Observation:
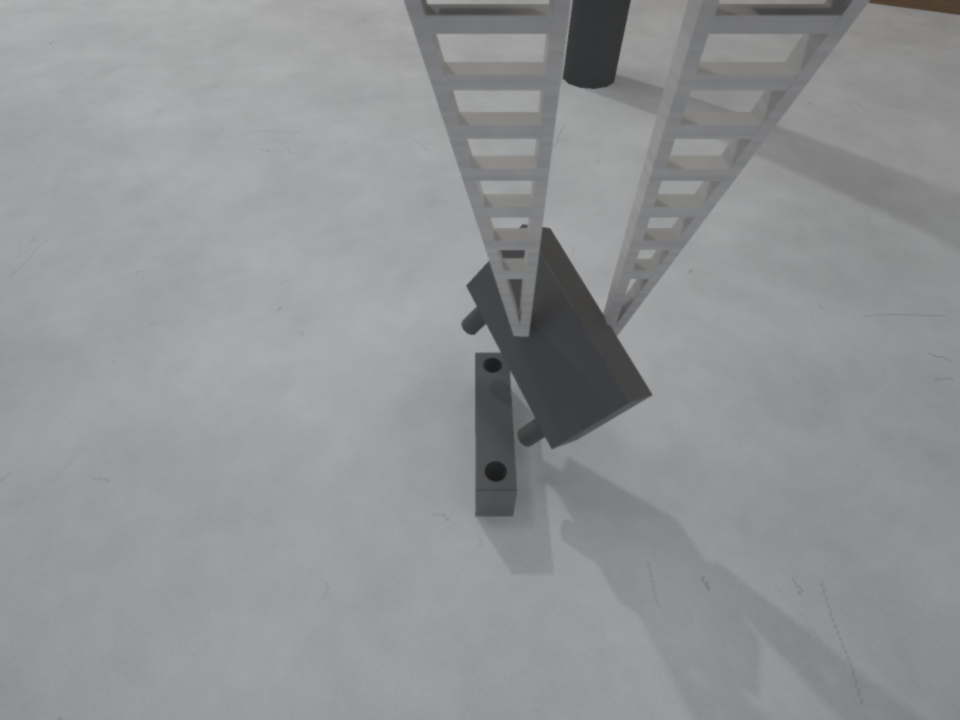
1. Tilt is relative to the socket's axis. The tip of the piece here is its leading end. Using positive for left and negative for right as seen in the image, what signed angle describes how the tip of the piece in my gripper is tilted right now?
35°
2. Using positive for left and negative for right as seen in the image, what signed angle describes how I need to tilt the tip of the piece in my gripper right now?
-35°
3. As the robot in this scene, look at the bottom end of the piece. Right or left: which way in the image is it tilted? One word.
left
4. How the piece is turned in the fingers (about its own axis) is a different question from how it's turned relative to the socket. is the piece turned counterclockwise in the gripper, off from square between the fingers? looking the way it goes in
yes
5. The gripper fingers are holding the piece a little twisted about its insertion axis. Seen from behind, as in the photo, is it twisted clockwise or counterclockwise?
Counterclockwise
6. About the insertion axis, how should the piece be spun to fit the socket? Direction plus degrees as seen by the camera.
CW 31°
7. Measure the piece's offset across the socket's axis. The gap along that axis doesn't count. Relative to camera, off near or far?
Far
